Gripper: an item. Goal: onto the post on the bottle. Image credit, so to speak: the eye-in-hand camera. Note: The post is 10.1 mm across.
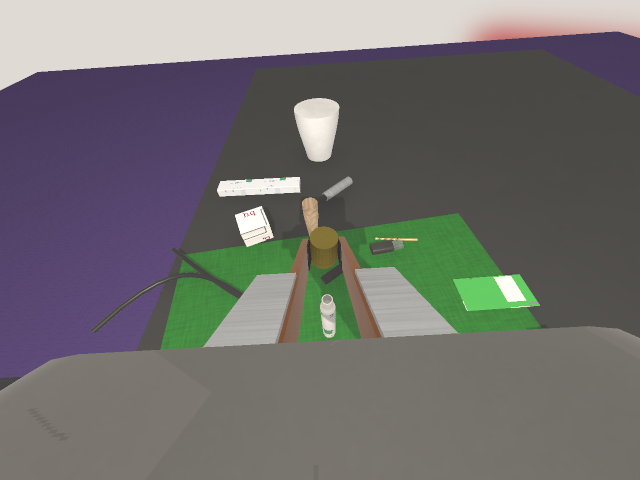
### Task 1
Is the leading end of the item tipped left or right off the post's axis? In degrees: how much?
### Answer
left, 3°
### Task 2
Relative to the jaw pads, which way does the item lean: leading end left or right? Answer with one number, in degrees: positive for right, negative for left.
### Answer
-2
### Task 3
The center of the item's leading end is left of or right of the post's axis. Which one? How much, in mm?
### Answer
0 mm
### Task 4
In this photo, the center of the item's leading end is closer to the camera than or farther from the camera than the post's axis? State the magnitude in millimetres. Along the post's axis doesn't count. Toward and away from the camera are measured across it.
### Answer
0 mm
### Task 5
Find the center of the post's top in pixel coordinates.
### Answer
[327, 299]
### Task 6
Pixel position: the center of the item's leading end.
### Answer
[323, 257]
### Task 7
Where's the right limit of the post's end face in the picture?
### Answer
[332, 299]
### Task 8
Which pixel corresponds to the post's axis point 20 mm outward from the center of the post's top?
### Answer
[326, 289]
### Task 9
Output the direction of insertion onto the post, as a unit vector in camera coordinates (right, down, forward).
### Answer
[0.05, 0.62, 0.78]
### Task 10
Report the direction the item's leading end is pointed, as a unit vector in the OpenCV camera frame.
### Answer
[0.01, 0.60, 0.80]
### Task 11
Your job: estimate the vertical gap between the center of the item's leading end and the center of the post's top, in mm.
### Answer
66 mm
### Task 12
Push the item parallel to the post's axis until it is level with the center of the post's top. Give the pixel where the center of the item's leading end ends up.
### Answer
[326, 299]
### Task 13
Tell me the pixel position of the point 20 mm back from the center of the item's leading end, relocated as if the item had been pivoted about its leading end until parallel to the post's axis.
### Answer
[322, 239]
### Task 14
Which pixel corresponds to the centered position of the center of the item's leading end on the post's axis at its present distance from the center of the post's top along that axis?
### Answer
[324, 257]
